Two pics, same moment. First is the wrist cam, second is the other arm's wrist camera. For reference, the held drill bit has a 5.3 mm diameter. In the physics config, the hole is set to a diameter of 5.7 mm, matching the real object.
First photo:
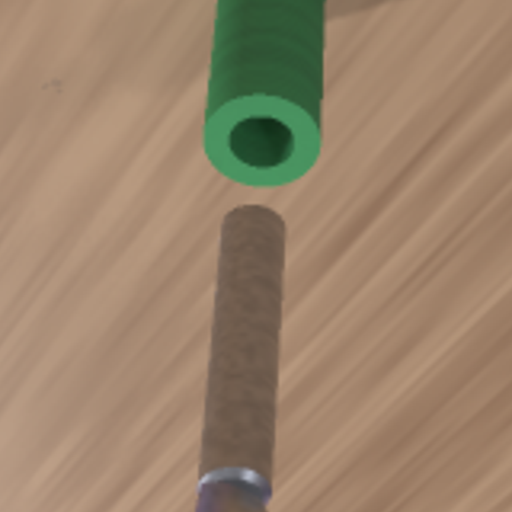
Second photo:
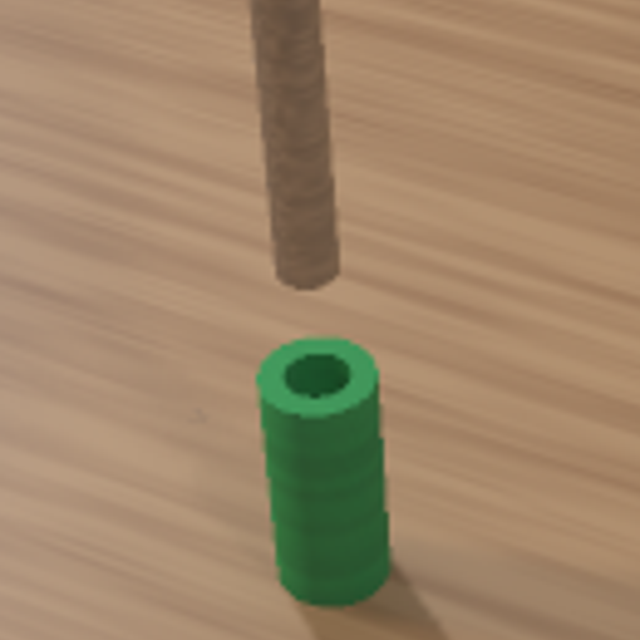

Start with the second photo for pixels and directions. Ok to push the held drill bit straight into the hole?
Yes. It's lined up and straight, so push it straight in.
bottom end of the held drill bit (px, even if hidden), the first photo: (253, 224)
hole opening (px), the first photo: (261, 142)
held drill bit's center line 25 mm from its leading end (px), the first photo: (236, 459)
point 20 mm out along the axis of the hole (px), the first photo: (250, 306)
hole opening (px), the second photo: (317, 375)
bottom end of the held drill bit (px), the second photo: (308, 274)
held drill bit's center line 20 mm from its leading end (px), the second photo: (290, 65)
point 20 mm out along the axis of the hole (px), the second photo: (299, 179)
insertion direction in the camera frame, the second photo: [0.05, 0.75, 0.66]
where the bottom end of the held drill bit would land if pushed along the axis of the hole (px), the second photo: (317, 373)
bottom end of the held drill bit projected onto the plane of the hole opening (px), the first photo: (259, 142)
